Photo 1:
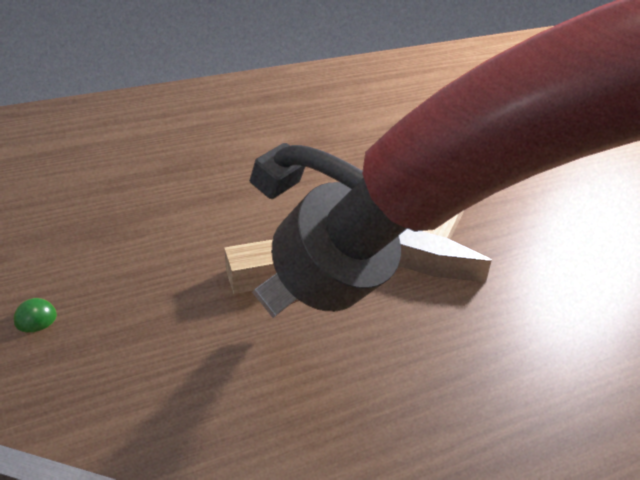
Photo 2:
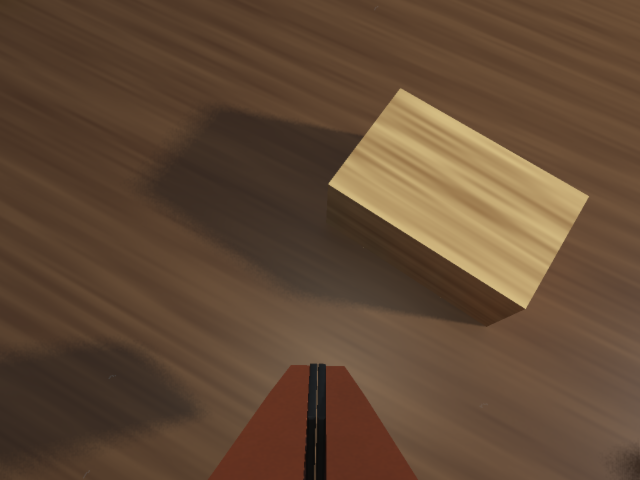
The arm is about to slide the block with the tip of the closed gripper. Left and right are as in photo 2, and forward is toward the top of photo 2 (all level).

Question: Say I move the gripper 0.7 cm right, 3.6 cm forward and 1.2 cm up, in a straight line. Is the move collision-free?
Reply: Yes
